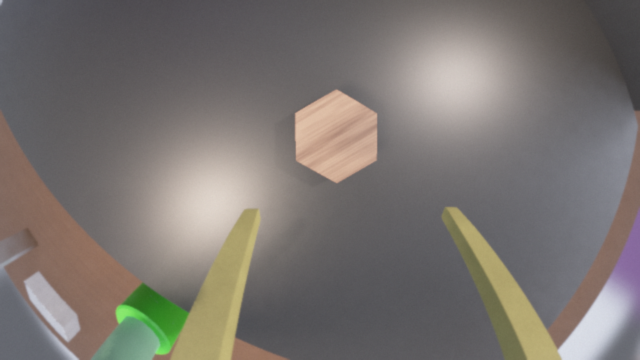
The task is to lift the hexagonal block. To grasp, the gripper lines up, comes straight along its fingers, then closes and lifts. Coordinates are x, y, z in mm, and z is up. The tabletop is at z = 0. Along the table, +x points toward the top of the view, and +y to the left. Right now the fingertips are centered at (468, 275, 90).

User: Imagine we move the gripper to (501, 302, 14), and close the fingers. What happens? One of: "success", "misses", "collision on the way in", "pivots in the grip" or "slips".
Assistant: collision on the way in

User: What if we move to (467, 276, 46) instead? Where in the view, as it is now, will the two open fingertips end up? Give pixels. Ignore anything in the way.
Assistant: (274, 190) and (408, 190)

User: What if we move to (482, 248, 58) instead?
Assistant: (321, 168) and (457, 170)
